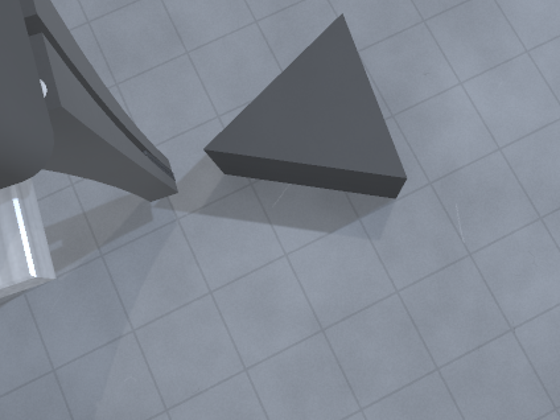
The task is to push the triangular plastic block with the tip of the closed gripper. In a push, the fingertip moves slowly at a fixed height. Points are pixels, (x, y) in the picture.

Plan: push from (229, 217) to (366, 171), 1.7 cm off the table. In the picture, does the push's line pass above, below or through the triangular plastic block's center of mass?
Below it

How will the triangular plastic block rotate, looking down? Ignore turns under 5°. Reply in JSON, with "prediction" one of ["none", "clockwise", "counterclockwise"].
{"prediction": "counterclockwise"}
